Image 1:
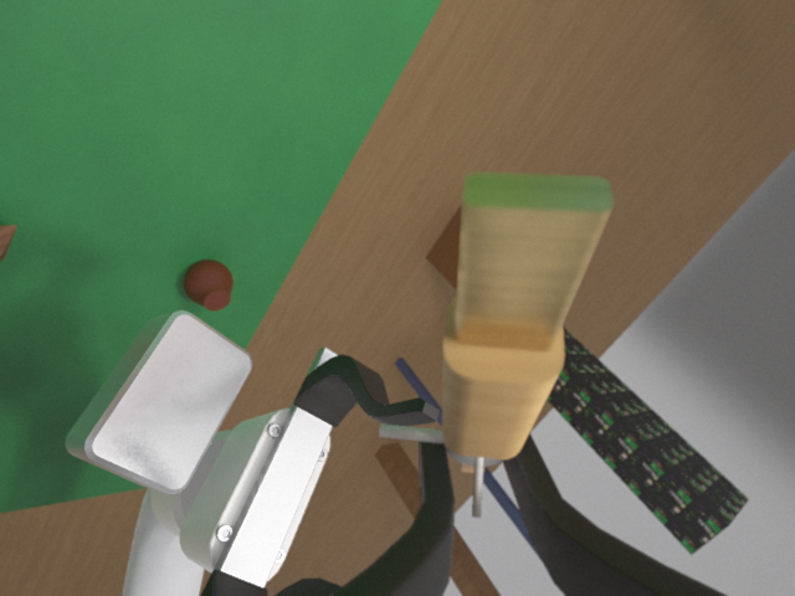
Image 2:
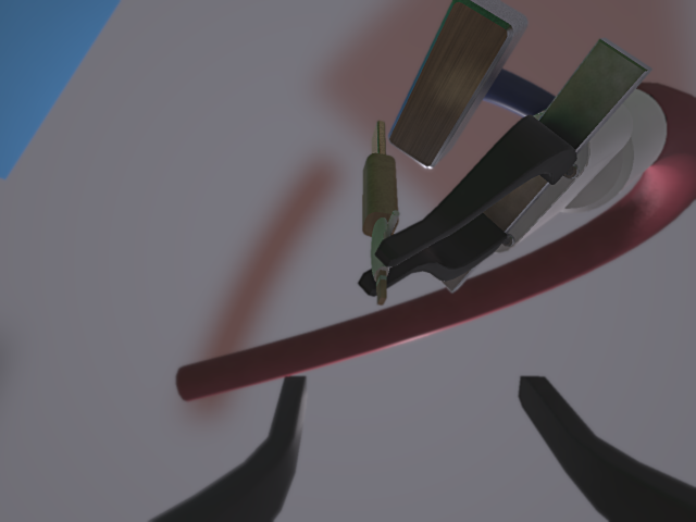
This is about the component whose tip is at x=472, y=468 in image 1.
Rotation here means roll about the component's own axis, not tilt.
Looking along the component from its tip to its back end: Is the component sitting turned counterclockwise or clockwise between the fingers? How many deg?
7° counterclockwise
